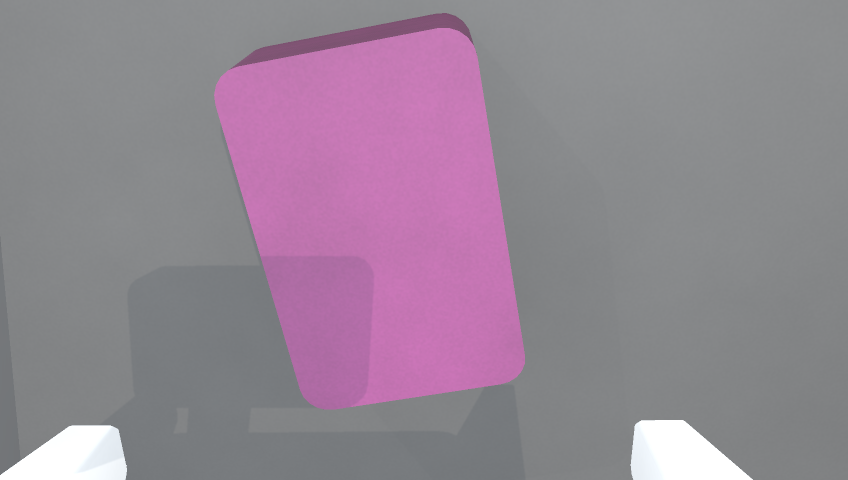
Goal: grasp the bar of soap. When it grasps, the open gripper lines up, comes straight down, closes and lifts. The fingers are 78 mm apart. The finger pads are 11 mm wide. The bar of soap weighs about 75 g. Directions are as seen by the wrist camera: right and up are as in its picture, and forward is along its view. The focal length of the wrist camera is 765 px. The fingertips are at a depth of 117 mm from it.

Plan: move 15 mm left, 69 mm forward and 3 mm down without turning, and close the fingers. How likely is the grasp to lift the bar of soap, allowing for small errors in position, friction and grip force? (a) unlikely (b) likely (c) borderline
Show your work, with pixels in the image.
Open fingertips: (171, 385) and (491, 382)
Their height above the table: 12 mm
Way in: clear.
The fingers overlap it by 12 mm from their tips.
They only catch its edge, so the first finger pushes it aside.
Answer: a

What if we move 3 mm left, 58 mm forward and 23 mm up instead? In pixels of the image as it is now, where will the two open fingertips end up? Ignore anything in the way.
(208, 280) and (548, 276)

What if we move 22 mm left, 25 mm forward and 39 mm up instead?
(58, 206) and (478, 200)

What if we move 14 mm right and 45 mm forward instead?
(272, 391) and (640, 388)
